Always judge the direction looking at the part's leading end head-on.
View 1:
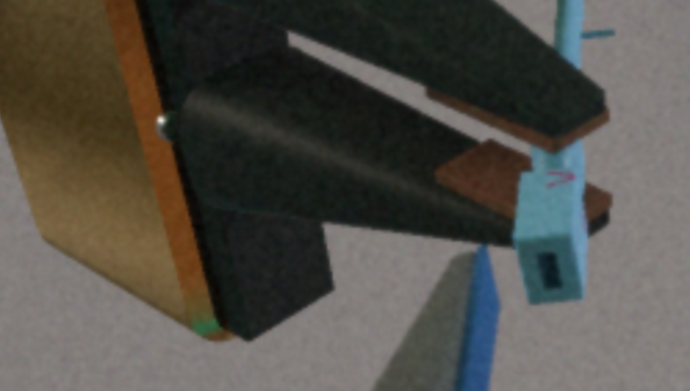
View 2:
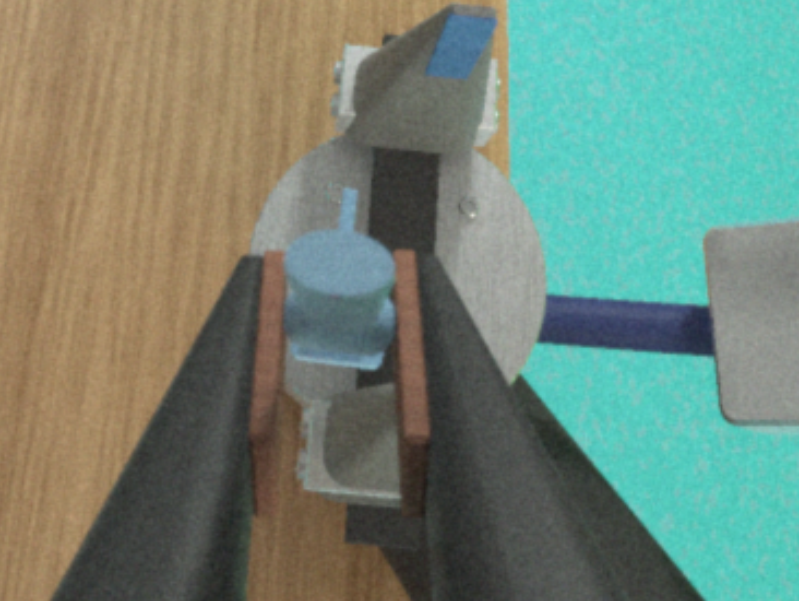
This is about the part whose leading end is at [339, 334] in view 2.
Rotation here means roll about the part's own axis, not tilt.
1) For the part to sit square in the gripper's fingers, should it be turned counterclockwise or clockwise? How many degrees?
Clockwise, 7°
